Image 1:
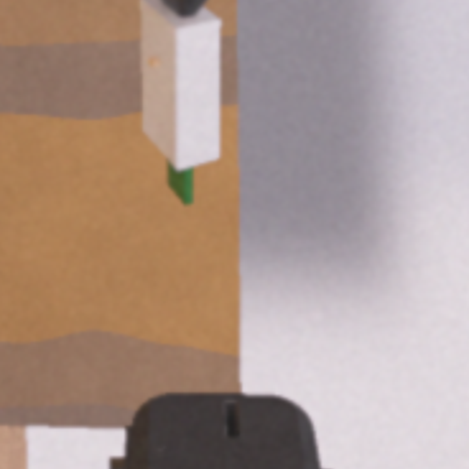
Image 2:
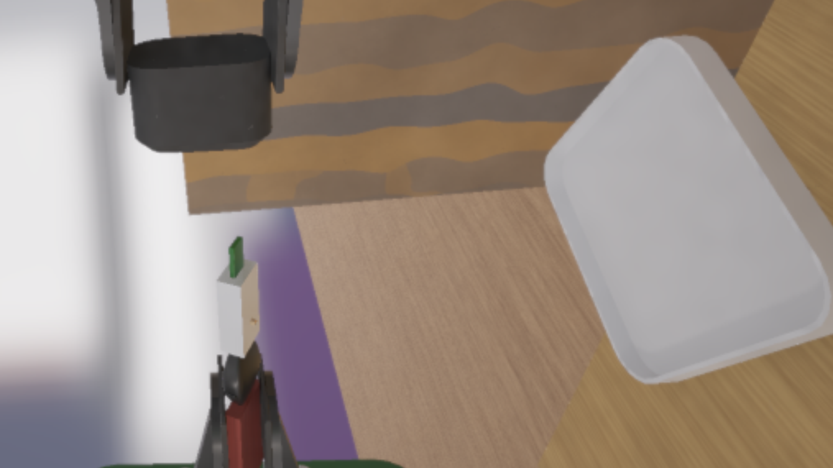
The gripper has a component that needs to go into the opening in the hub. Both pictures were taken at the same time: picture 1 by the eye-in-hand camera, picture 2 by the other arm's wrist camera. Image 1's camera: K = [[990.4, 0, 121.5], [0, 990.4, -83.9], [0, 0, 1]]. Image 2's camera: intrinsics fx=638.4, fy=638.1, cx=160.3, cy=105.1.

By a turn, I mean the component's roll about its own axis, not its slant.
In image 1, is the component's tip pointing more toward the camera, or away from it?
away
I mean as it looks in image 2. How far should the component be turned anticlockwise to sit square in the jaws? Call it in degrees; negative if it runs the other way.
+26
